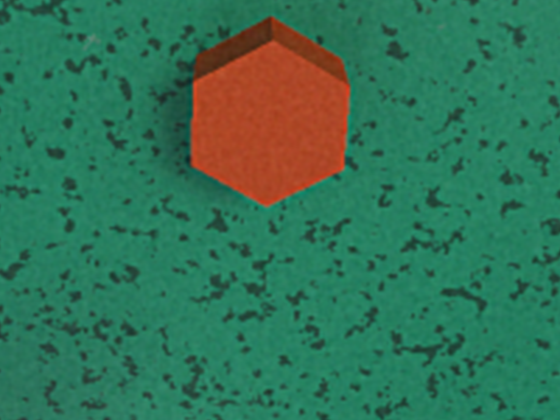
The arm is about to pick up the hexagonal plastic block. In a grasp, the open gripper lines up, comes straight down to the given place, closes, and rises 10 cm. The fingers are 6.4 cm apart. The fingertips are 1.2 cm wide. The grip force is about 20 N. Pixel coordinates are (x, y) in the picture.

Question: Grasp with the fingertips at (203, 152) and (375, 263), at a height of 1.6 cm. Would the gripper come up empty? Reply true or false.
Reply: true
